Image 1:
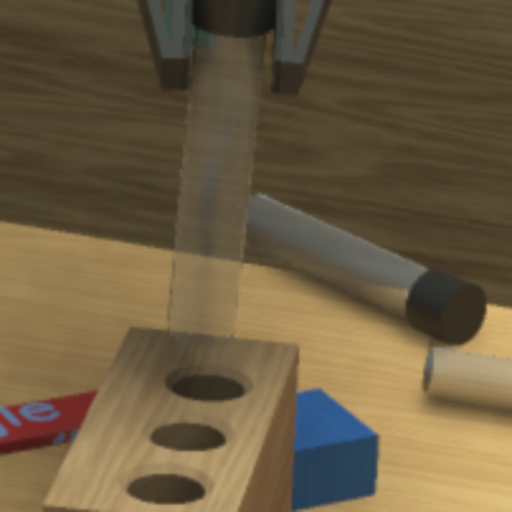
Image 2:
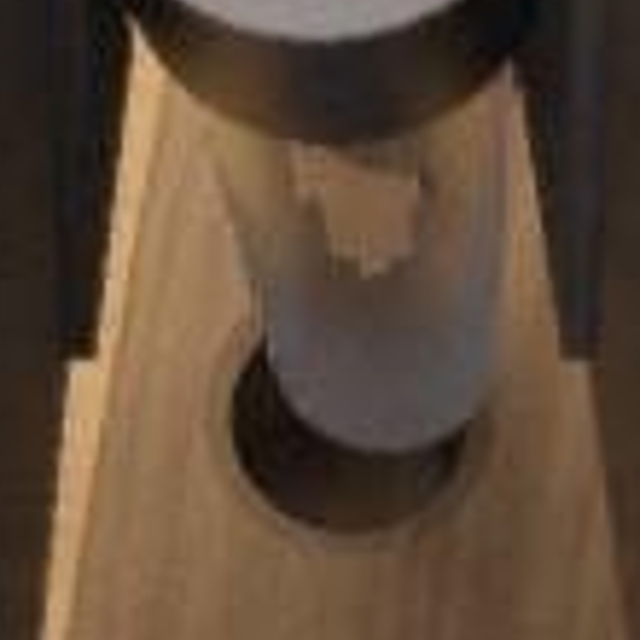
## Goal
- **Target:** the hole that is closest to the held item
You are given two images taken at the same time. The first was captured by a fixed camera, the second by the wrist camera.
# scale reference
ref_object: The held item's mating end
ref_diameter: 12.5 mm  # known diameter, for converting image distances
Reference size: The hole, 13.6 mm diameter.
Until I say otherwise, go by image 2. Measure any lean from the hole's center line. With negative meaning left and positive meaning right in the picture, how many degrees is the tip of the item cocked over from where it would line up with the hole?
3°
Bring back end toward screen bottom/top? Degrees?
Toward screen bottom, 2°
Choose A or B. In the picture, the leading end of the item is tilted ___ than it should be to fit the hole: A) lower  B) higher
A
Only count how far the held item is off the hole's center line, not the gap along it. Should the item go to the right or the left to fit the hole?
It should go to the left.
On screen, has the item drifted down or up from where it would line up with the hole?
Up
